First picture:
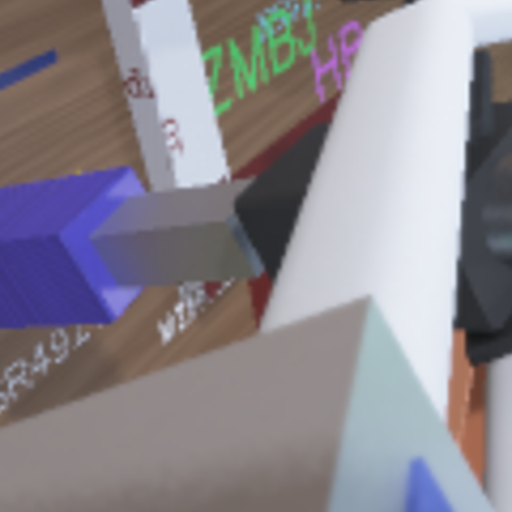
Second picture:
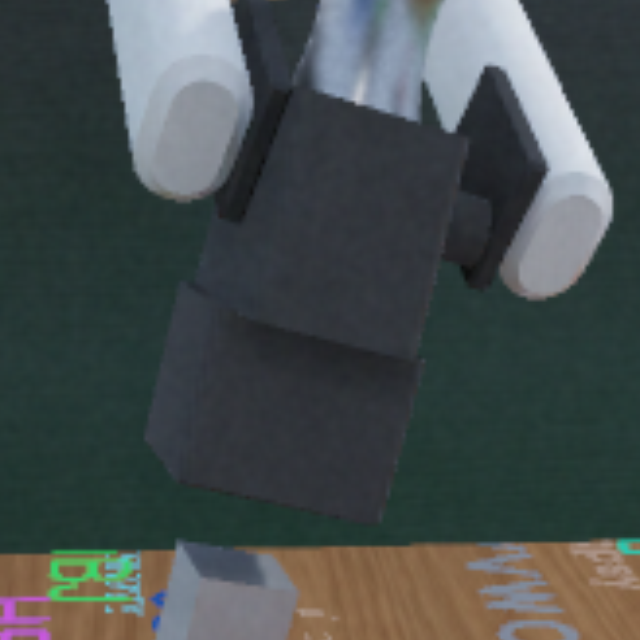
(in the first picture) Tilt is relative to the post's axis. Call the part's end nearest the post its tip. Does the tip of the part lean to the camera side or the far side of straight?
It leans to the far side, by 5°.
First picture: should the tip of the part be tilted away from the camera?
no
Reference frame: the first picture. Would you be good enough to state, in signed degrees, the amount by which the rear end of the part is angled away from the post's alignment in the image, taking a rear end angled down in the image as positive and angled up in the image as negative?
+2°
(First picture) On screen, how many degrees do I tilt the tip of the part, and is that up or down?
2°, down
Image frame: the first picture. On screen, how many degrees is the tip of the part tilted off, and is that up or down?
2°, up
